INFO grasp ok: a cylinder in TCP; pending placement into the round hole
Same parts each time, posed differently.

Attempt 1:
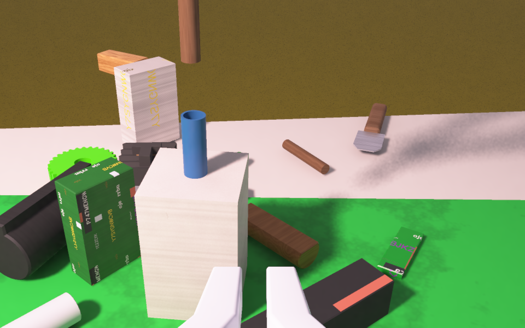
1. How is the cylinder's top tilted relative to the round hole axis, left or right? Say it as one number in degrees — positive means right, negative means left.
0
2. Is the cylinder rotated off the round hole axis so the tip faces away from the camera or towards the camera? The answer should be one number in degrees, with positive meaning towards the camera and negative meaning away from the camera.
0
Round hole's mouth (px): (193, 115)
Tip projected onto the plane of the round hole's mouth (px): (193, 115)

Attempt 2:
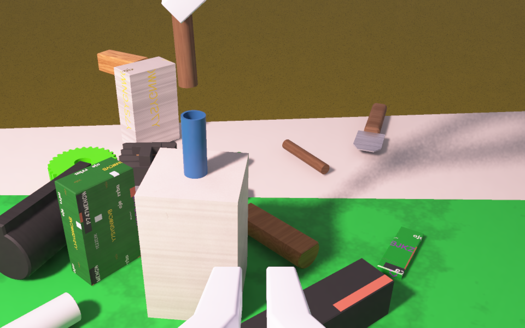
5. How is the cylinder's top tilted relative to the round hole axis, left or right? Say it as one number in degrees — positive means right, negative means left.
-2
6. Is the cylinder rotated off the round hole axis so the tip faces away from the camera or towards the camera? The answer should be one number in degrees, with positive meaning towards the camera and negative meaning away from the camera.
1
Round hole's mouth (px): (193, 115)
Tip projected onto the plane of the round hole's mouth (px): (189, 115)

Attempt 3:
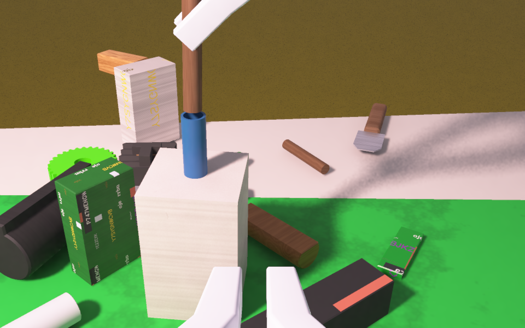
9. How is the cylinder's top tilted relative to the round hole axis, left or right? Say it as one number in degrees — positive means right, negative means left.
2
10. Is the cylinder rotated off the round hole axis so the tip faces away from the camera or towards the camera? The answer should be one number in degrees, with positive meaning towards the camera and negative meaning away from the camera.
2
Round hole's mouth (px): (193, 115)
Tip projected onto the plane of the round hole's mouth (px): (192, 115)

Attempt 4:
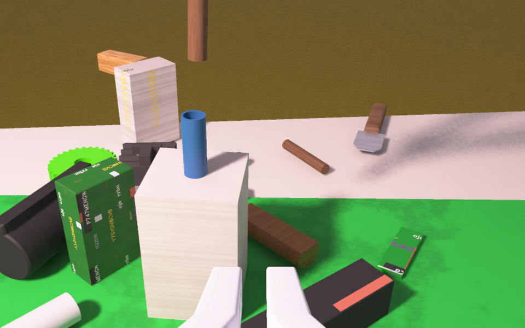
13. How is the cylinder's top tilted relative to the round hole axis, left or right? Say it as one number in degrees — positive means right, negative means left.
3
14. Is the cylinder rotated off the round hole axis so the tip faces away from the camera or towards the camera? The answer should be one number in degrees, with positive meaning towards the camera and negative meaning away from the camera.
1
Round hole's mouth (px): (193, 115)
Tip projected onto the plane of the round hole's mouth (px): (199, 110)

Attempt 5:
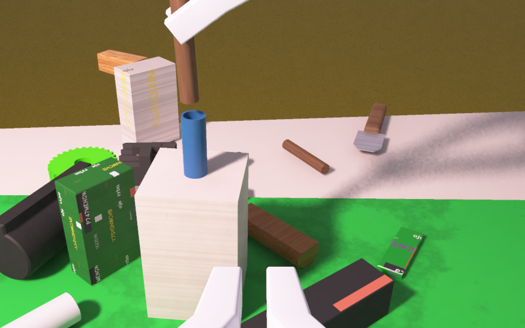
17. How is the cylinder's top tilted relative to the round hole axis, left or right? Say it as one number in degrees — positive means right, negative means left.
-2
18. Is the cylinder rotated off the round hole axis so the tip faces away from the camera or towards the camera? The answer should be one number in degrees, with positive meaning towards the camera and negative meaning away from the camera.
-5
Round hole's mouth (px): (193, 115)
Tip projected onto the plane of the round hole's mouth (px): (190, 115)
